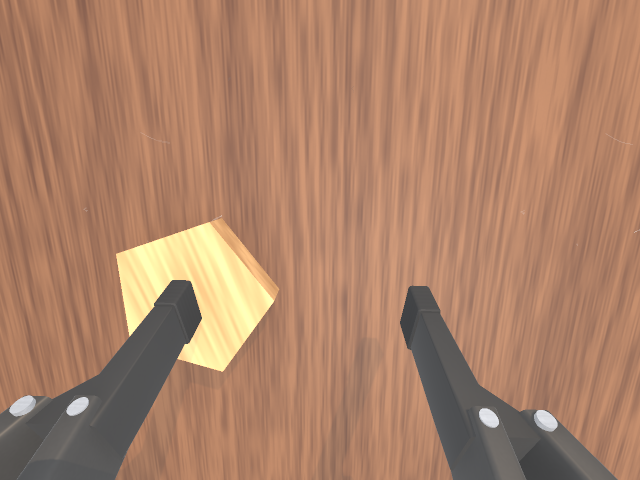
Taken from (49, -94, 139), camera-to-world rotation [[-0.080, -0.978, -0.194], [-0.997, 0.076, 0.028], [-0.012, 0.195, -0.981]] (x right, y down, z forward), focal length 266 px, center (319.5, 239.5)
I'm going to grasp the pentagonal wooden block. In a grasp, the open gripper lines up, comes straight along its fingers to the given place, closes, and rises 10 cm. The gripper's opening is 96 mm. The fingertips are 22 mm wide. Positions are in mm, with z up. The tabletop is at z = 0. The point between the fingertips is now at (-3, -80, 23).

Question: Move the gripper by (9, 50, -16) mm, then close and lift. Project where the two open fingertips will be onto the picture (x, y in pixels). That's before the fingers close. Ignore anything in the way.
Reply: (115, 278) and (297, 282)

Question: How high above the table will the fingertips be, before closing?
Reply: 7 mm

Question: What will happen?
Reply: It's held firmly, and lifts cleanly.

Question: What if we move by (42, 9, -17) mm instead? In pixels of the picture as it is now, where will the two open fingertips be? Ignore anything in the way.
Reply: (180, 209) and (372, 214)
